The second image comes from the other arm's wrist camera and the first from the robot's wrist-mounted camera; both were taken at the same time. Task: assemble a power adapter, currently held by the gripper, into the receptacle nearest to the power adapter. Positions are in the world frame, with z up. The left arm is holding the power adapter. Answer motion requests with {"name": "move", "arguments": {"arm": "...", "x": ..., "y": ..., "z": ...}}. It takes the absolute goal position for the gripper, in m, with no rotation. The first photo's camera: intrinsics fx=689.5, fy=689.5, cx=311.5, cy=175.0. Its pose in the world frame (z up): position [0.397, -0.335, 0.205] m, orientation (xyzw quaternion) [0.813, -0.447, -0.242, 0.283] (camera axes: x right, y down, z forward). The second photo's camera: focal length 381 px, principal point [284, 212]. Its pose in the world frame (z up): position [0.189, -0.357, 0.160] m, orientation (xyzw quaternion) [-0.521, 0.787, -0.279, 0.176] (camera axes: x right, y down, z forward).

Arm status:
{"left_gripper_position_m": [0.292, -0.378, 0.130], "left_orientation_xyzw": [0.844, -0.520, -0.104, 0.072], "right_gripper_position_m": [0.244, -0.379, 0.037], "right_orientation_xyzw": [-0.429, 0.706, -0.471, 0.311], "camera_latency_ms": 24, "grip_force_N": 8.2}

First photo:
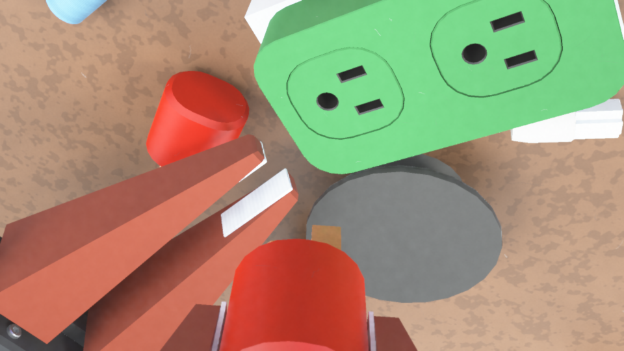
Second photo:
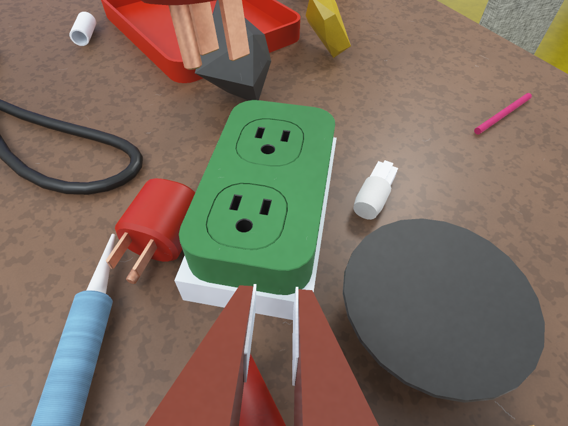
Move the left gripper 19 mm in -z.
{"name": "move", "arguments": {"arm": "left", "x": 0.292, "y": -0.378, "z": 0.111}}
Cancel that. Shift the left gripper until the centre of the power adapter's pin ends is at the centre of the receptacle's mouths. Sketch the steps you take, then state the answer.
Now at [0.292, -0.378, 0.130]
Move by [-0.003, -0.005, -0.066]
x: 0.292 - 0.003 = 0.289
y: -0.378 - 0.005 = -0.383
z: 0.130 - 0.066 = 0.064
So: {"name": "move", "arguments": {"arm": "left", "x": 0.289, "y": -0.383, "z": 0.064}}
